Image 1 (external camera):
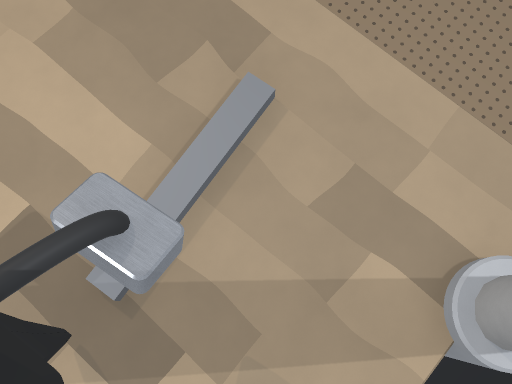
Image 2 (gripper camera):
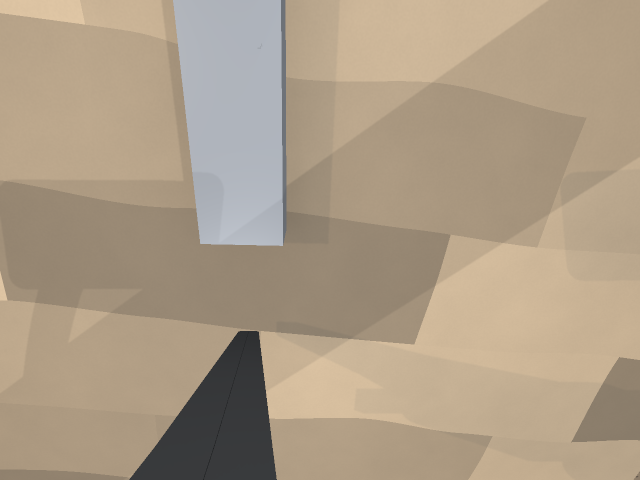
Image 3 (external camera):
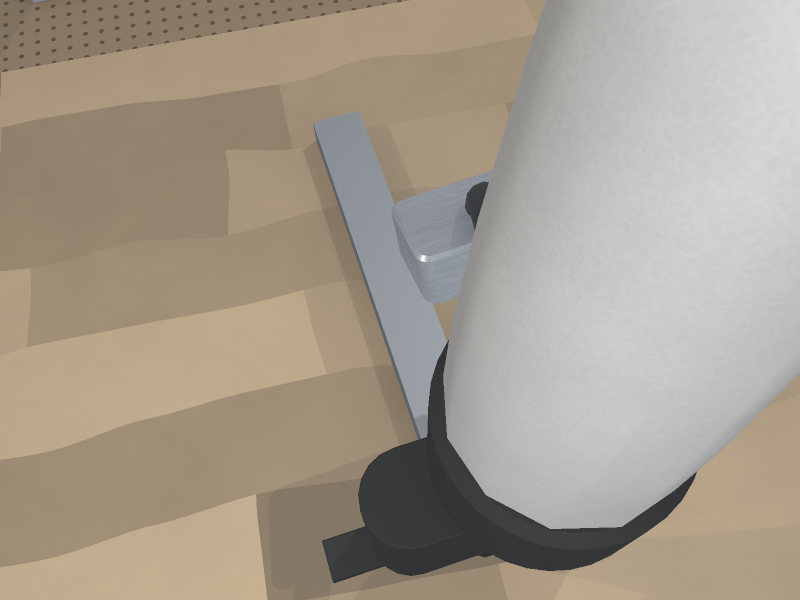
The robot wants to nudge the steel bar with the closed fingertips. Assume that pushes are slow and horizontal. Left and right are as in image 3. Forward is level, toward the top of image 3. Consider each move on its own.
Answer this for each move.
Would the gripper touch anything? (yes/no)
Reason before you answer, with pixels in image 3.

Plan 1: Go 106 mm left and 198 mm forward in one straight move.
Path of the gripper's tip: (490, 546) to (291, 196)
Height above the table: 13 mm to 13 mm
After 40 mm, a finger hits the steel bar at (435, 464).
Answer: yes

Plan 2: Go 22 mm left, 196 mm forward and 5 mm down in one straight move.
Path of the gripper's tip: (490, 546) to (433, 202)
Height above the table: 13 mm to 8 mm
After 42 mm, a finger hits the steel bar at (464, 453).
Answer: yes

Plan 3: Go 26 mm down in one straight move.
Path of the gripper's tip: (490, 546) to (485, 555)
Height above the table: 13 mm to -13 mm
After 14 mm, a finger hits the table at (491, 542).
Answer: yes
